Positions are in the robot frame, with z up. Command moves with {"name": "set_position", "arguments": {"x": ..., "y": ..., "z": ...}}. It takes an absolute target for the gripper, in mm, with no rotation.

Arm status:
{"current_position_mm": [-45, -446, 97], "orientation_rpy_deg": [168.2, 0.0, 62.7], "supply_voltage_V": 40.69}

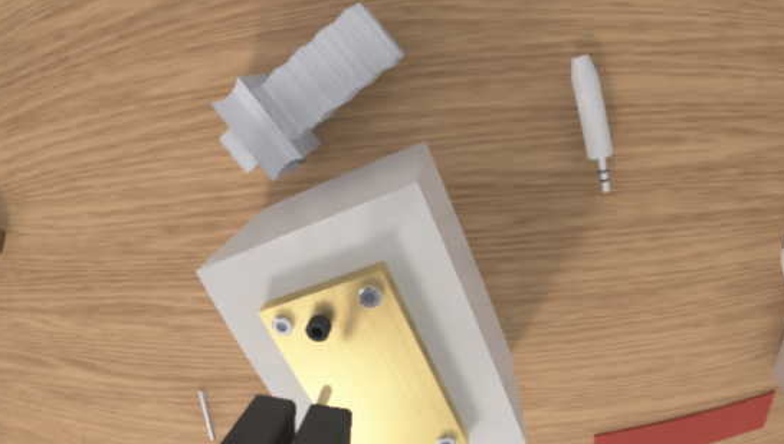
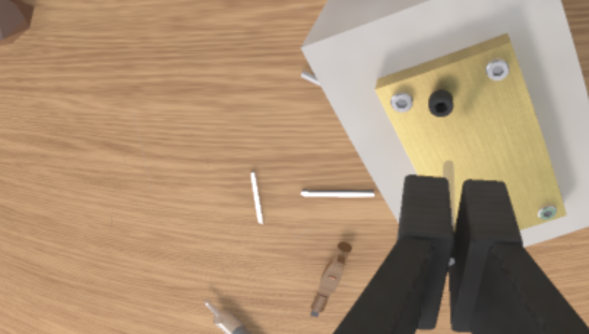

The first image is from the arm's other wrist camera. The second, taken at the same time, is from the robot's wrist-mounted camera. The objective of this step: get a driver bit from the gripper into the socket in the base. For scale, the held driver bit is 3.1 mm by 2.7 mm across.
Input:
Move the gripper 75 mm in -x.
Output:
{"name": "set_position", "arguments": {"x": -120, "y": -446, "z": 97}}

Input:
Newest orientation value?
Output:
[168.2, 0.0, 62.7]
